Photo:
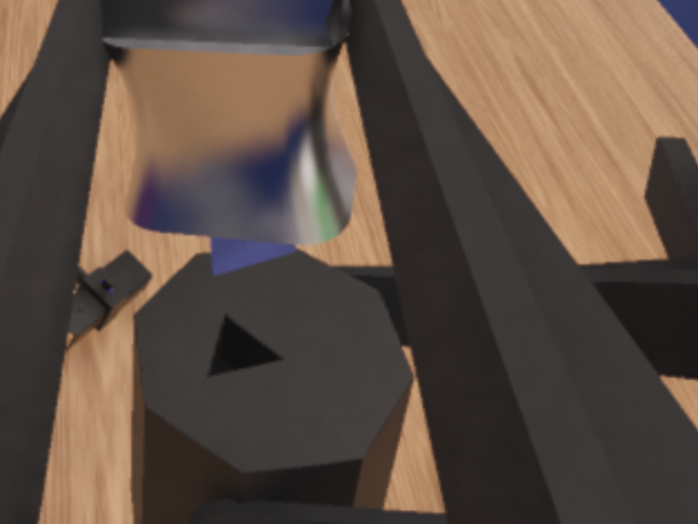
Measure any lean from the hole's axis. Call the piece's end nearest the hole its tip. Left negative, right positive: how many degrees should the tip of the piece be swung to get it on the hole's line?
-8°
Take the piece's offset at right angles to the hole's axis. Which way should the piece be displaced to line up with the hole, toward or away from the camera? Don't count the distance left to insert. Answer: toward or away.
away
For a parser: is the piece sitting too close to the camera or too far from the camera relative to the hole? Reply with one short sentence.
It is too close to the camera.
